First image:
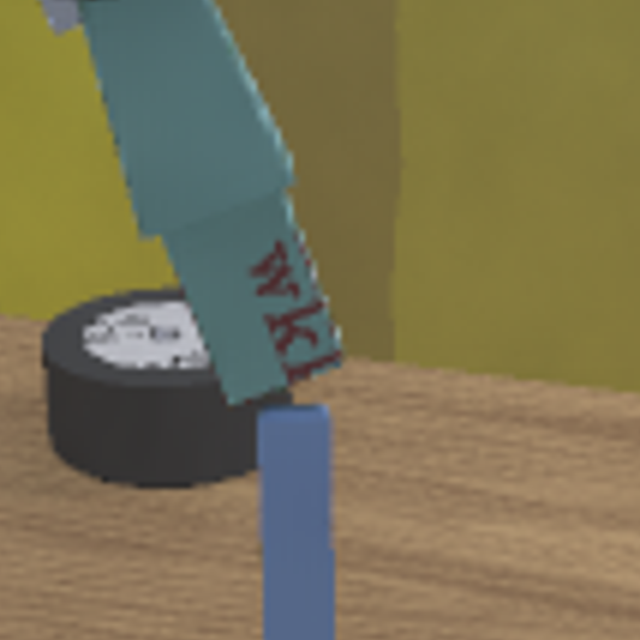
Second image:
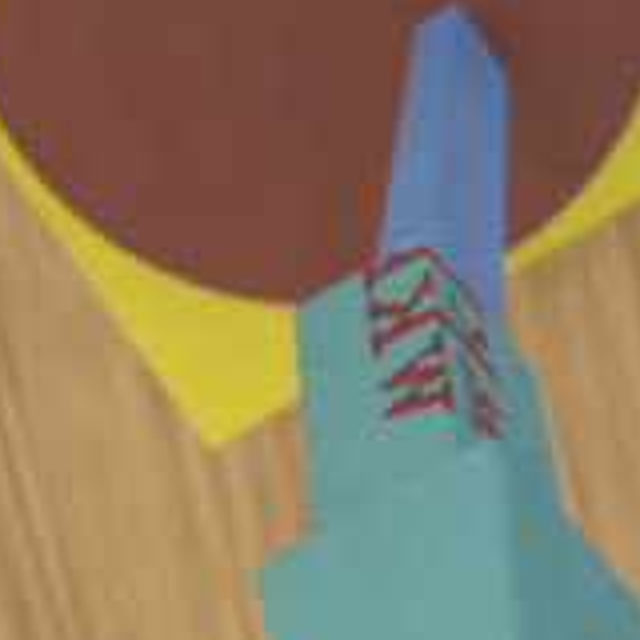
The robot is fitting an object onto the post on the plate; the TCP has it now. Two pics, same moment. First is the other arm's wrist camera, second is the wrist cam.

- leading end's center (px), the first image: (285, 375)
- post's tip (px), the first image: (294, 406)
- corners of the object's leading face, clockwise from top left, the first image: (227, 384), (341, 342), (346, 365), (227, 409)
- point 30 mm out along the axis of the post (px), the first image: (288, 157)
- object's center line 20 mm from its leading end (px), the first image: (226, 220)
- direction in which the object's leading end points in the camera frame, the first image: [0.33, 0.85, 0.42]
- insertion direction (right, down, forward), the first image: [0.00, 0.89, 0.45]
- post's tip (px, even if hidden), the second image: (440, 296)
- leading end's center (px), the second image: (415, 342)
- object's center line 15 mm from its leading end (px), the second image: (440, 500)
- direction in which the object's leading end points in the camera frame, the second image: [-0.14, -0.51, 0.85]
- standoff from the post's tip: 3 mm
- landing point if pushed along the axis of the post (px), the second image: (417, 323)
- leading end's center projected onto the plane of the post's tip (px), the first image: (286, 400)
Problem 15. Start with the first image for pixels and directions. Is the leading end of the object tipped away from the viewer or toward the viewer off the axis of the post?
toward
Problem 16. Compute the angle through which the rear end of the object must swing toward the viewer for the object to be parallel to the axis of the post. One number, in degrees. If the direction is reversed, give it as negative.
2
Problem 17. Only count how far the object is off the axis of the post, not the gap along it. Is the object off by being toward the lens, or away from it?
Away from the lens, 2 mm.
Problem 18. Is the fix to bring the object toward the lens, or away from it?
Toward the lens, 2 mm.
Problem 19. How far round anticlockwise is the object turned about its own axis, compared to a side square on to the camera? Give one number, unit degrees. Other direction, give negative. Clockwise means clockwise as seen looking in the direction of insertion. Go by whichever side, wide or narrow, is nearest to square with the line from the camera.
-4
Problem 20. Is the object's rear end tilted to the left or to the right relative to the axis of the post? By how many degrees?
19 degrees left
